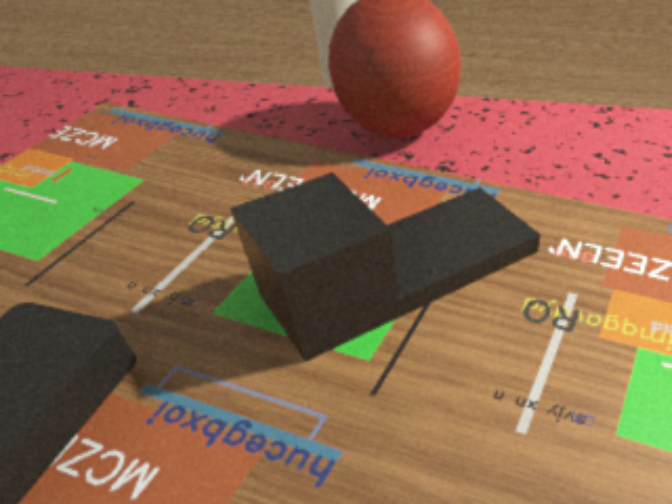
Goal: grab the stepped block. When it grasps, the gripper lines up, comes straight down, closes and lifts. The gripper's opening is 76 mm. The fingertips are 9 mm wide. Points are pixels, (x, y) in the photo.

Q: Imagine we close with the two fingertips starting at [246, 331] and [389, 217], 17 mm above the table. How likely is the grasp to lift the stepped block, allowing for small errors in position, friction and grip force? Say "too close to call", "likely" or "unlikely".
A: likely
